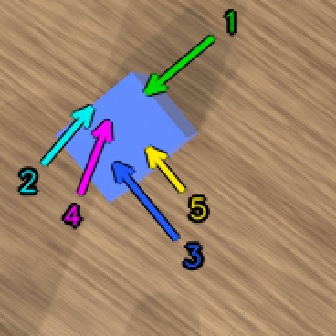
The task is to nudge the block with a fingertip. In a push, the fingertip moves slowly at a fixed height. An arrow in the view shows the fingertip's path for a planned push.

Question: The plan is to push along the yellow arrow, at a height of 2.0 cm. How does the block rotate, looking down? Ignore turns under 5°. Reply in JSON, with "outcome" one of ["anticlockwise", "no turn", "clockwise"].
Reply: {"outcome": "no turn"}
